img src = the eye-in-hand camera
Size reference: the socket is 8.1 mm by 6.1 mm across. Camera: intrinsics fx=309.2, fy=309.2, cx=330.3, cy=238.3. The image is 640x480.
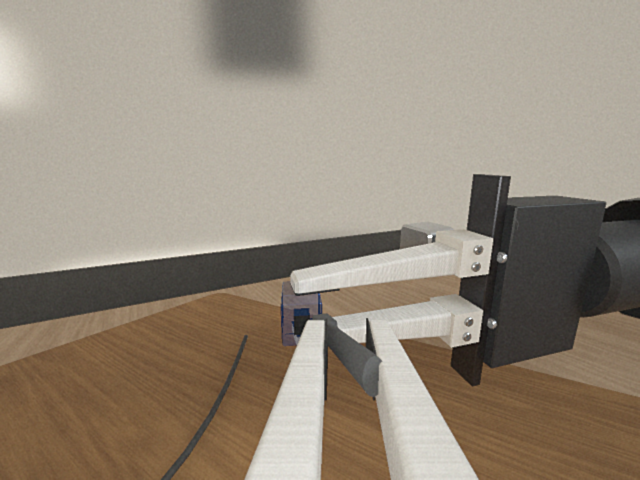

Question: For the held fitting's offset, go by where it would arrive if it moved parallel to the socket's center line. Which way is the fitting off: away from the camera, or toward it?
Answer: toward

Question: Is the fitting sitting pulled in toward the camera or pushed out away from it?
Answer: Pulled in toward the camera, 8.0 mm.

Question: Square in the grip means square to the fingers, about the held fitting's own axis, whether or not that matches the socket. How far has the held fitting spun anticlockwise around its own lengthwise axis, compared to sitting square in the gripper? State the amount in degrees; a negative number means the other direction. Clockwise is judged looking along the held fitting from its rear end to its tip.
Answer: 2

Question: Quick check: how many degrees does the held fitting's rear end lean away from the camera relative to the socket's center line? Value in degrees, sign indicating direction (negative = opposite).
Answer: -9

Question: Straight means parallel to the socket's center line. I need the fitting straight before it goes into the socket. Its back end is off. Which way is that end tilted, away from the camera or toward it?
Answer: Toward the camera.

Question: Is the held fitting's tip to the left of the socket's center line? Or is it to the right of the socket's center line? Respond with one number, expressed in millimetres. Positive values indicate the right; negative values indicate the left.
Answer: 6.2

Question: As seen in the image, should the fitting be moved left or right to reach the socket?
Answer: Left
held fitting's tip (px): (319, 324)
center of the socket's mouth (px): (302, 325)
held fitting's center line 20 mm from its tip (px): (345, 348)
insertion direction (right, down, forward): [-0.12, -0.26, 0.96]
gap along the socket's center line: 14.7 mm
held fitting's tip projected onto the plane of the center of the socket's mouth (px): (316, 304)
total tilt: 18°
